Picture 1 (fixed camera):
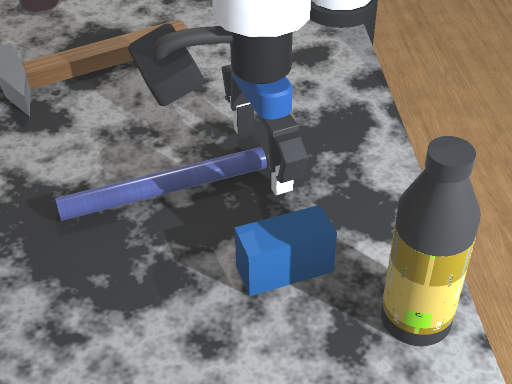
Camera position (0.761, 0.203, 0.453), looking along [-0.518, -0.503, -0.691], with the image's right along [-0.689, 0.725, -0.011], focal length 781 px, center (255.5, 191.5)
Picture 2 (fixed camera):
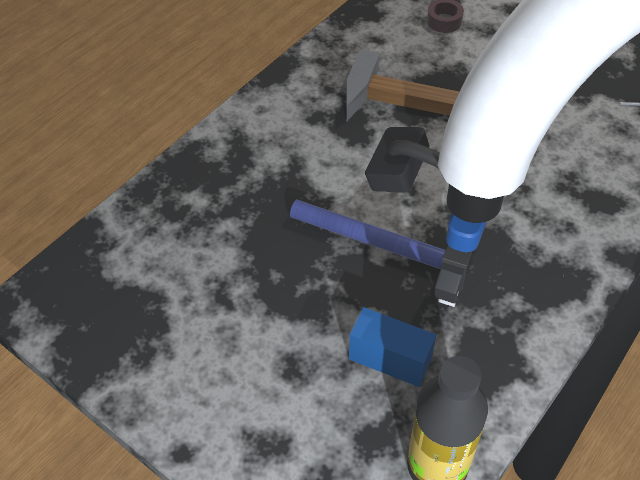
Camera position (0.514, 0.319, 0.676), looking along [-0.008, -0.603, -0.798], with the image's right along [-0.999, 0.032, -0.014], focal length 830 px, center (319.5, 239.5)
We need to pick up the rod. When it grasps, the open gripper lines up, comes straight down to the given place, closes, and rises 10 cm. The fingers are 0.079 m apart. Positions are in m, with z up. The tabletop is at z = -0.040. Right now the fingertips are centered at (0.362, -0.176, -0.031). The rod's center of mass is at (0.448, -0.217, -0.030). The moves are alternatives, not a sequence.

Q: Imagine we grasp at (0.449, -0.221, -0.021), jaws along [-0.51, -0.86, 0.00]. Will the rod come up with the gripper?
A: No

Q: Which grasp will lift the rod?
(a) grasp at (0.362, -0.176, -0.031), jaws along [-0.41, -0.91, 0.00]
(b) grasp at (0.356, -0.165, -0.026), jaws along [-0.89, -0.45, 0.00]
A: (a)

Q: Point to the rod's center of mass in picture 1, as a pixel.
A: (163, 182)

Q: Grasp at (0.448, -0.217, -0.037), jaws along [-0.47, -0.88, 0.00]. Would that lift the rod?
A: Yes.

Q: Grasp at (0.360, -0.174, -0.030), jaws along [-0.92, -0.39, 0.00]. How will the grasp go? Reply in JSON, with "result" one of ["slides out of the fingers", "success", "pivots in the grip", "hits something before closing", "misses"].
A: {"result": "slides out of the fingers"}

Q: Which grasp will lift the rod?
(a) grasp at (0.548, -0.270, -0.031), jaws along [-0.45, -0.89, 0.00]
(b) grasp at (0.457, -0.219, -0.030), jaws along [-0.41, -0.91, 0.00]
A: (b)

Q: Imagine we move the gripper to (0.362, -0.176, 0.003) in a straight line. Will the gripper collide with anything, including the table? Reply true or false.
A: false

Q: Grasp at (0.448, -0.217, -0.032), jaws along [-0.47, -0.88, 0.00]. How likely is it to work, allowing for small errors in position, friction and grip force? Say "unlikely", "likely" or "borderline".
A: likely

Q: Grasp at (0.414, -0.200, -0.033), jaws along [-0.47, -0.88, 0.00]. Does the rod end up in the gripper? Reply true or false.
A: true

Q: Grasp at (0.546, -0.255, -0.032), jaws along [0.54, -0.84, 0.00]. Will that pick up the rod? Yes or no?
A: No

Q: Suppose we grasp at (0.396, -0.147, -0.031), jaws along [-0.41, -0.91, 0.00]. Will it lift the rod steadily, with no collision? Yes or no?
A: No

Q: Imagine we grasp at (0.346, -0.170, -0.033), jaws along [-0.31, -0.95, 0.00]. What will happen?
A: The fingers miss it, and close on air.

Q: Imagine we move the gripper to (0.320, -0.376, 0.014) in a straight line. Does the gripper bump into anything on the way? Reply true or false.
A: true

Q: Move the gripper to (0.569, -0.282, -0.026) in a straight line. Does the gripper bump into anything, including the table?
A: No

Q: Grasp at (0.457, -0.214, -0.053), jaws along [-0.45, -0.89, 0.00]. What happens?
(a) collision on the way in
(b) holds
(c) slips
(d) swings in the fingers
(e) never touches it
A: a
